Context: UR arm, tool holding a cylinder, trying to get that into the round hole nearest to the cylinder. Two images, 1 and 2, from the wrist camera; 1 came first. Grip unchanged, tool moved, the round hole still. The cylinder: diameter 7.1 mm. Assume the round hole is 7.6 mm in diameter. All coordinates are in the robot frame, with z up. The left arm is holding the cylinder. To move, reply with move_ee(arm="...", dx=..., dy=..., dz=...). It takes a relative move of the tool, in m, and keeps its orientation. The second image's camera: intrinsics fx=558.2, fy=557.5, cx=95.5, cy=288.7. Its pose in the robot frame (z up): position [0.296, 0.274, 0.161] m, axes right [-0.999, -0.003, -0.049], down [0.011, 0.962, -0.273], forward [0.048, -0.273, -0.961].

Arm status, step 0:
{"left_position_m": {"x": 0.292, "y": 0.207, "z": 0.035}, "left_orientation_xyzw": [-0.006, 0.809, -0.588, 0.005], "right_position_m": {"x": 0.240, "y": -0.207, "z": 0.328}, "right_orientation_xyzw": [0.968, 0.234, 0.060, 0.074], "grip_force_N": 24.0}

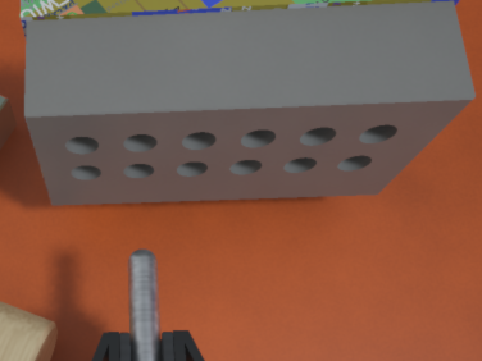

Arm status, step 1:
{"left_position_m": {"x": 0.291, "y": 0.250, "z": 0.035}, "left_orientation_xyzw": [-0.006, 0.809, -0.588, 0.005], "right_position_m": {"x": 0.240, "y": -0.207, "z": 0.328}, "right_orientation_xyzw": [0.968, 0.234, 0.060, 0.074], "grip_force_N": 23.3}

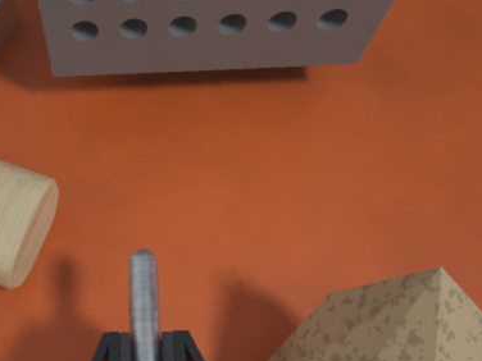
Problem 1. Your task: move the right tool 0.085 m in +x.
move_ee(arm="right", dx=0.085, dy=0.000, dz=0.000)
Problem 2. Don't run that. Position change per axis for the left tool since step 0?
{"x": -0.001, "y": 0.043, "z": 0.000}
